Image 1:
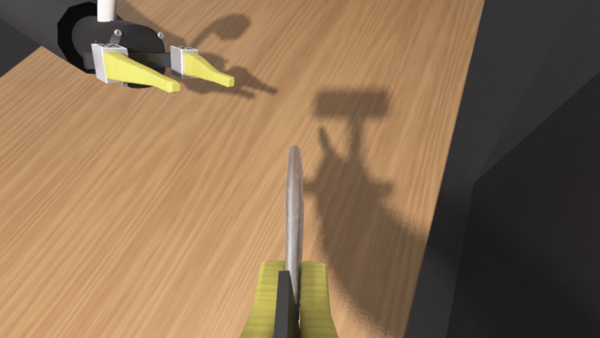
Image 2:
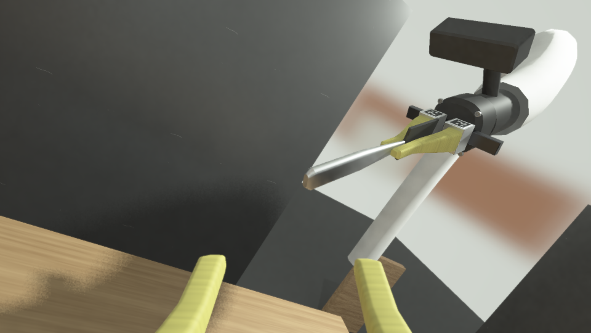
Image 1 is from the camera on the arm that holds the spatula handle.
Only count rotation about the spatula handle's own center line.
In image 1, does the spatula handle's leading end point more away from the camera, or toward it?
away

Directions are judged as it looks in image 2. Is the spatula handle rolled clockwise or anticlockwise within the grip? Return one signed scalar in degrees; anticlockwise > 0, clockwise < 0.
-7
